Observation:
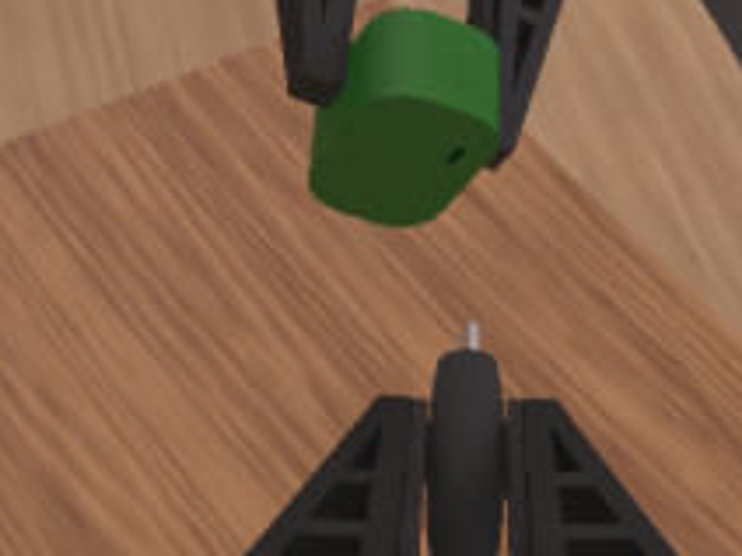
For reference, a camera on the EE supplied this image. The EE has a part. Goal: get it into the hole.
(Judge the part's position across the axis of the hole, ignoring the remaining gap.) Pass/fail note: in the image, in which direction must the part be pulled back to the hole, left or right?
Left

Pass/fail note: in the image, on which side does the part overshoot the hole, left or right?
Right

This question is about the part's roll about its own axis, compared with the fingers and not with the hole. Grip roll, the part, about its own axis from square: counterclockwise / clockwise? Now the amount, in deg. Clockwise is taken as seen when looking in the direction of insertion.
Can't tell exactly from this view: probably between 48.0 deg clockwise and 1.0 deg counterclockwise. A closer look or another angle would help.

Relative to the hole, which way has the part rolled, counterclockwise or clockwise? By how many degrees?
Hard to tell from this view: somewhere between 35.0 deg clockwise and 15.0 deg counterclockwise. A closer look or another angle would help.

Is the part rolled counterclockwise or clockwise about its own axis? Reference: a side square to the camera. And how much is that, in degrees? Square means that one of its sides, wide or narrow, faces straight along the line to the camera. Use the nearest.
Can't tell exactly from this view: probably between 59.0 deg clockwise and 9.0 deg clockwise. A closer look or another angle would help.

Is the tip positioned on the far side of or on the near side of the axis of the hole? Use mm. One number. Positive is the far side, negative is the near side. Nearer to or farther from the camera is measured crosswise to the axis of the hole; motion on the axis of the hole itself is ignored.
1.2

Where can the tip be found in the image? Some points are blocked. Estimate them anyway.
(468, 328)

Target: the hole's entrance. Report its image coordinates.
(455, 156)

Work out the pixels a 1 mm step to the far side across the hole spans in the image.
4.4

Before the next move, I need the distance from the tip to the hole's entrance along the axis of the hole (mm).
27.3

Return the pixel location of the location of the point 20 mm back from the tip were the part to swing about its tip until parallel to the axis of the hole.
(465, 467)

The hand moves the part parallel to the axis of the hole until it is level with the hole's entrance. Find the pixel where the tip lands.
(470, 161)
